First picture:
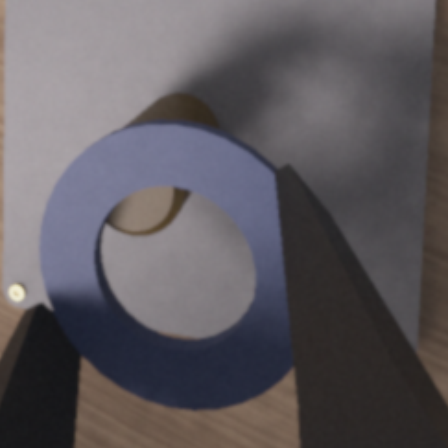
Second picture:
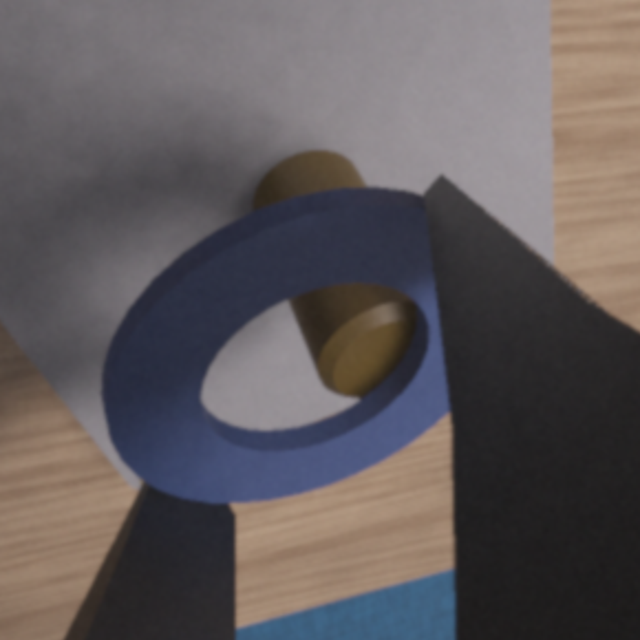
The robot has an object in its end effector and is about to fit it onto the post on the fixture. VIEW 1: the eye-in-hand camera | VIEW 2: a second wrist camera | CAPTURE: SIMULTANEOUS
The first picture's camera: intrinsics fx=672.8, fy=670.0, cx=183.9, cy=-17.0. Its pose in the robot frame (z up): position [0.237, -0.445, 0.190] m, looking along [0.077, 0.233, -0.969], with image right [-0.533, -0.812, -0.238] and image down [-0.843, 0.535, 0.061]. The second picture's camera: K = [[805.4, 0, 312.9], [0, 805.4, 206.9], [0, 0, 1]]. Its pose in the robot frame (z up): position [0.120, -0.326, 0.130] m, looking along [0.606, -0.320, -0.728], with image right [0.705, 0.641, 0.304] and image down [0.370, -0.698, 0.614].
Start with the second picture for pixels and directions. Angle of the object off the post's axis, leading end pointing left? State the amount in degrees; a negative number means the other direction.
+2
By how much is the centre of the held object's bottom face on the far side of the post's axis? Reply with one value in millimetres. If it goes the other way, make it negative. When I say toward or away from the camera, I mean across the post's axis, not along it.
-13.8
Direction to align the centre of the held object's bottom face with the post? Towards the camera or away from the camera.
away
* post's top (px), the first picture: x=131, y=188
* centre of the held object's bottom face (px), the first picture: x=177, y=259
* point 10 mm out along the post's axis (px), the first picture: x=115, y=206
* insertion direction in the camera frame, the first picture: [0.24, -0.06, 0.97]
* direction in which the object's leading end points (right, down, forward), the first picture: [0.27, -0.06, 0.96]
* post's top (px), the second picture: x=388, y=360
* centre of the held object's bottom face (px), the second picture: x=310, y=352
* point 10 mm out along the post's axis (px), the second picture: x=413, y=410
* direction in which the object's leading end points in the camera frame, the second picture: [-0.33, -0.60, 0.73]
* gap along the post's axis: 2.5 mm
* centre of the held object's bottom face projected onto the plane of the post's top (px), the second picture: x=305, y=339
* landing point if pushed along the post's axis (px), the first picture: x=180, y=253
